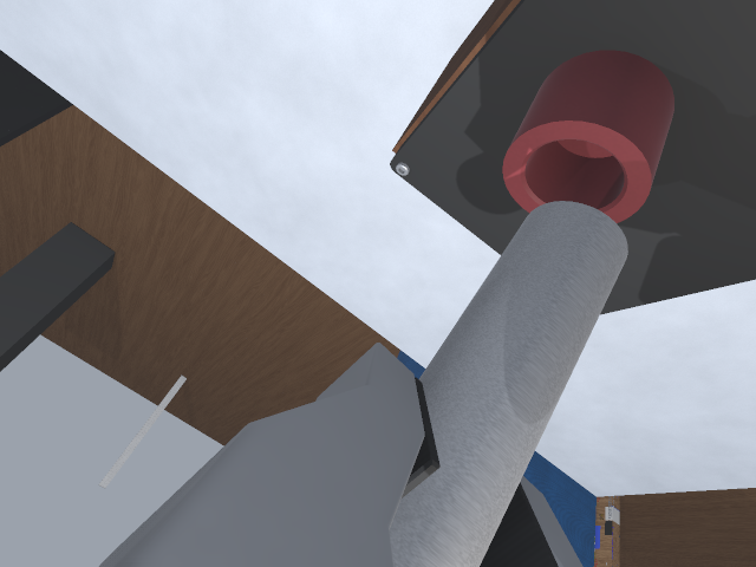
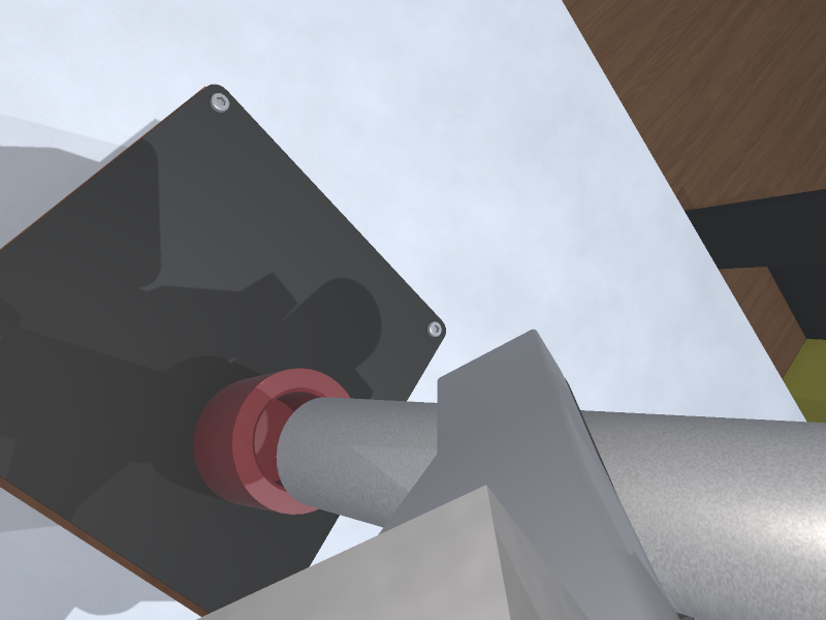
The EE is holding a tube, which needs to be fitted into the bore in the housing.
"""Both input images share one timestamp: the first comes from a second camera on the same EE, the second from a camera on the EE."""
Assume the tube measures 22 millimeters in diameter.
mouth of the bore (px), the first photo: (570, 180)
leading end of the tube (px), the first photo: (572, 242)
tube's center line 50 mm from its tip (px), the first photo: (460, 437)
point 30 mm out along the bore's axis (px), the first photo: (531, 276)
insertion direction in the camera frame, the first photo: [0.46, -0.79, 0.40]
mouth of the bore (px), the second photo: (301, 439)
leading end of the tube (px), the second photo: (323, 451)
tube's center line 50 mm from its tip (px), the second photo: (523, 484)
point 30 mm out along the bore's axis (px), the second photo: (371, 437)
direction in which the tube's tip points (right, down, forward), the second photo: [-0.69, 0.08, 0.72]
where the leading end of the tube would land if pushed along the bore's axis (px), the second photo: (280, 450)
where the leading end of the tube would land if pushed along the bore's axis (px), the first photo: (596, 178)
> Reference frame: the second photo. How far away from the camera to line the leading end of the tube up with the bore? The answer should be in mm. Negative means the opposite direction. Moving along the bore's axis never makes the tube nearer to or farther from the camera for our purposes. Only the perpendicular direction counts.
5
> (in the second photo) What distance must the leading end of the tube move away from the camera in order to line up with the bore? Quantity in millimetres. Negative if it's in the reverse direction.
5
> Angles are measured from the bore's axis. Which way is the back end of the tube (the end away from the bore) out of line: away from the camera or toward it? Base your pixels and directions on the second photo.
Away from the camera
